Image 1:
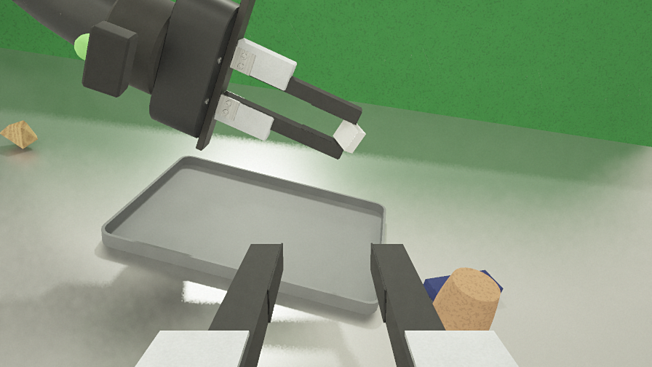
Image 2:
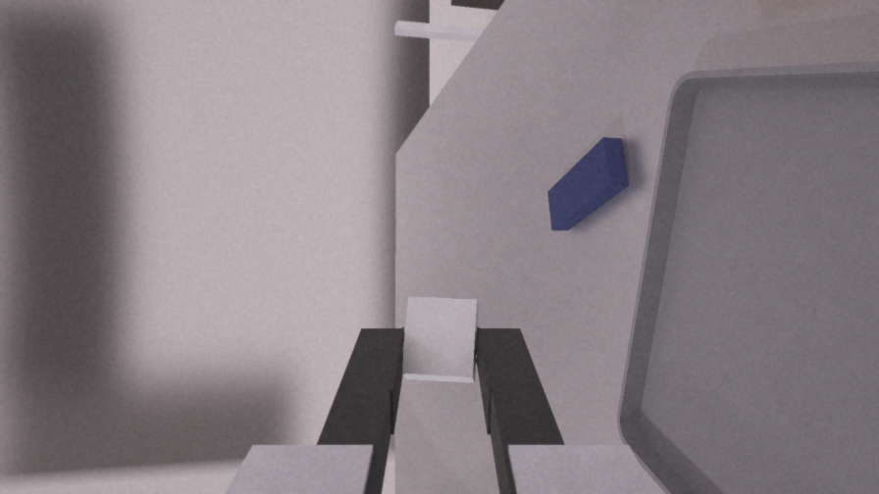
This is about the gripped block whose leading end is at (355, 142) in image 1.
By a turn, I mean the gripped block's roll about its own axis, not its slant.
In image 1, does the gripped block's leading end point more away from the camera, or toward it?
toward

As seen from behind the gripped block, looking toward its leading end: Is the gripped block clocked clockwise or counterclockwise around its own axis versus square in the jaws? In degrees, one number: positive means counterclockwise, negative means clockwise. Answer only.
+8

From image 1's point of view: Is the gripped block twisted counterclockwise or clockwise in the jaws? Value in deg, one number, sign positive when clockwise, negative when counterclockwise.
+8
